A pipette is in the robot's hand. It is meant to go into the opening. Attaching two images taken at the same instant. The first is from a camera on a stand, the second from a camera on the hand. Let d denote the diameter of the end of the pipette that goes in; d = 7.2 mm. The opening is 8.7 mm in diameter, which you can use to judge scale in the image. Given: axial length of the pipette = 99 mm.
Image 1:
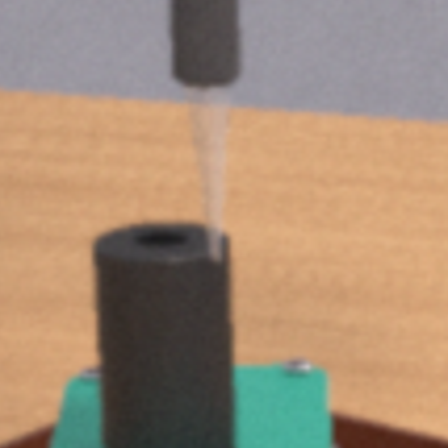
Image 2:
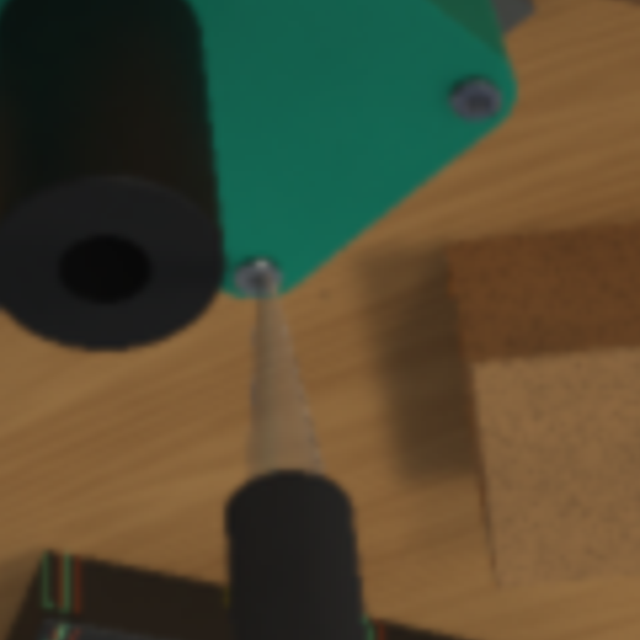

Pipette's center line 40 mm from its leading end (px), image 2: (296, 599)
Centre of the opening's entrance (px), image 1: (161, 239)
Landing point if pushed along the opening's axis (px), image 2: (264, 274)
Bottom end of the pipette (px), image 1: (214, 258)
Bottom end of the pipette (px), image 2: (264, 275)
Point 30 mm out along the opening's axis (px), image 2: (111, 500)
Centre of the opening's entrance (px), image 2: (105, 269)
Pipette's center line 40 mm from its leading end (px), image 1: (204, 18)

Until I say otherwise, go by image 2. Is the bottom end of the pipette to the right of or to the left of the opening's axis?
Right

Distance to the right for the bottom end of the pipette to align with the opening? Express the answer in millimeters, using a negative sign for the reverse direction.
-14.7
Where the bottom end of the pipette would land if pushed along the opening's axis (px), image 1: (214, 258)
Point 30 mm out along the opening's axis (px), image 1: (154, 64)

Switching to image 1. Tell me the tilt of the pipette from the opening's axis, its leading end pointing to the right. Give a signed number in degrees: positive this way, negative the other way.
0

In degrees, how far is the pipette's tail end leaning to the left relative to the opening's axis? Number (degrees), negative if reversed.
0

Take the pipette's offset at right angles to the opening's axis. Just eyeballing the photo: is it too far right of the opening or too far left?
It's too far right.
